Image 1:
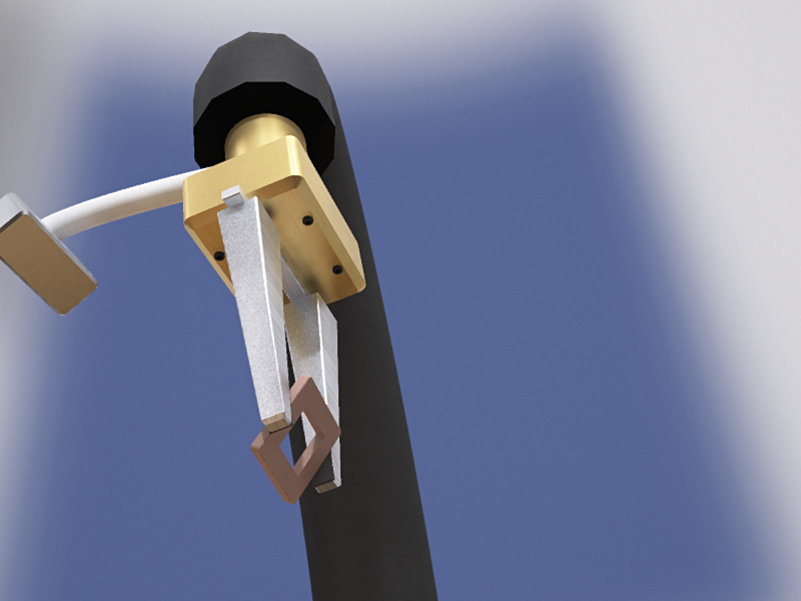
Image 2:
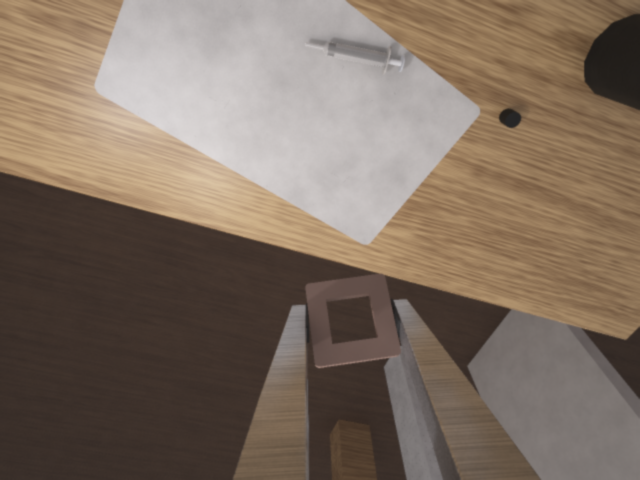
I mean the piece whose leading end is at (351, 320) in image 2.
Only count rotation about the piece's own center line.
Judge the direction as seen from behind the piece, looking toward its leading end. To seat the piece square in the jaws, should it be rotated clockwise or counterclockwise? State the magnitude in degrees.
clockwise, 4.6°
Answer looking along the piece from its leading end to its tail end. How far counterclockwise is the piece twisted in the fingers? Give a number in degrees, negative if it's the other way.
-4.6
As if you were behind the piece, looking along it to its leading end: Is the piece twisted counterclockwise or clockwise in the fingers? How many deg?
counterclockwise, 4.6°
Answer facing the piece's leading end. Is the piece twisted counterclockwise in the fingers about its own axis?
no
